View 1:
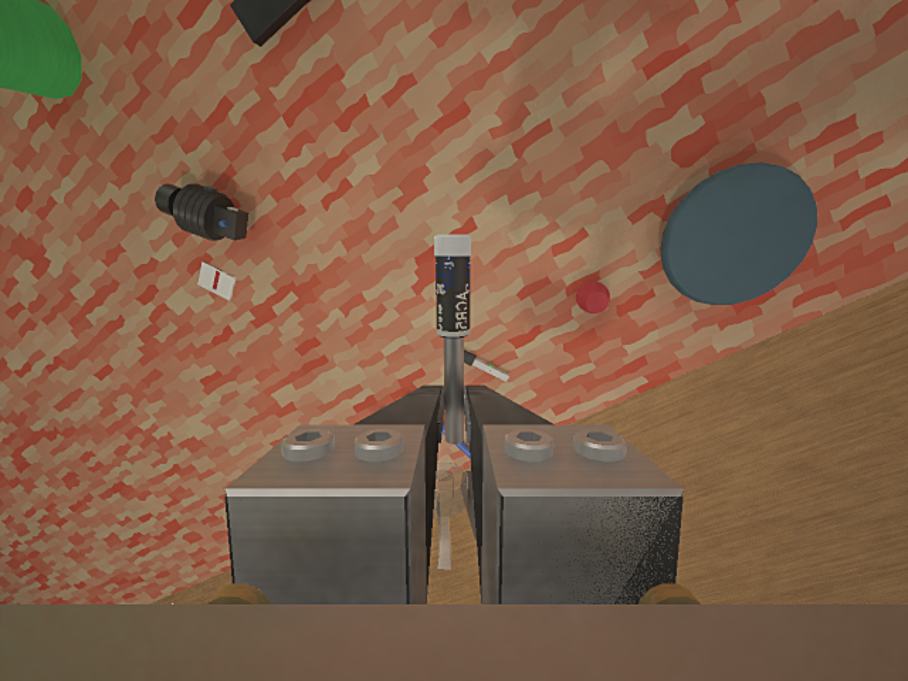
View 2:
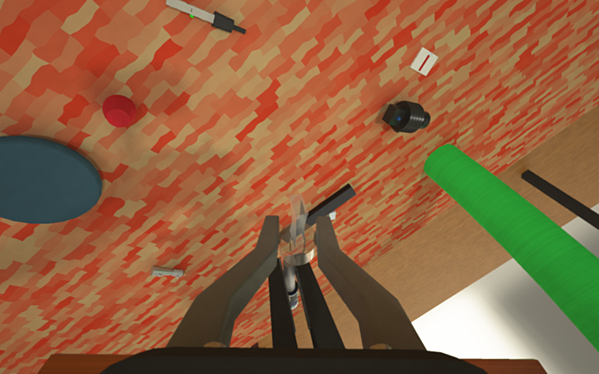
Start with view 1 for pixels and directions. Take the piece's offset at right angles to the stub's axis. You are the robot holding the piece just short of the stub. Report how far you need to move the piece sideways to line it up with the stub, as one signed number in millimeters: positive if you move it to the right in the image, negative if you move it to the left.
+3.7 mm
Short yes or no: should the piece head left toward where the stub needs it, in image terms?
No
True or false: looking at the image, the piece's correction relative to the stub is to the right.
True
